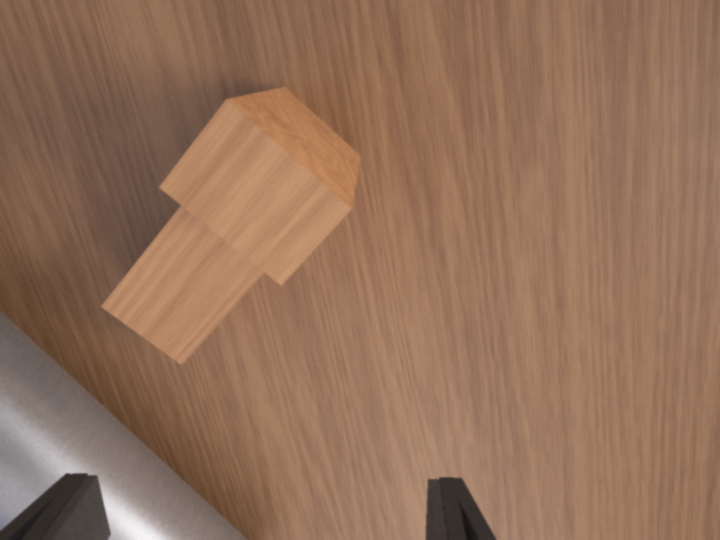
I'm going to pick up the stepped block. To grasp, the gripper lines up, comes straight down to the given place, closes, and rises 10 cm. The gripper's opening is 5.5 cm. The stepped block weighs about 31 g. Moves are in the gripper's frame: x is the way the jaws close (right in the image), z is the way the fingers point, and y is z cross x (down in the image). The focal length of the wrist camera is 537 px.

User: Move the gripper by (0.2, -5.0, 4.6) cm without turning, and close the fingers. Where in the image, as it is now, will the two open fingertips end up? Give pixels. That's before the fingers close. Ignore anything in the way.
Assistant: (170, 165) and (423, 163)

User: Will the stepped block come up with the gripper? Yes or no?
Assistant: Yes

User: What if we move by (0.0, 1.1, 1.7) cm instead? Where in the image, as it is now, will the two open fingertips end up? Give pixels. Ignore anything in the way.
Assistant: (152, 484) and (417, 487)
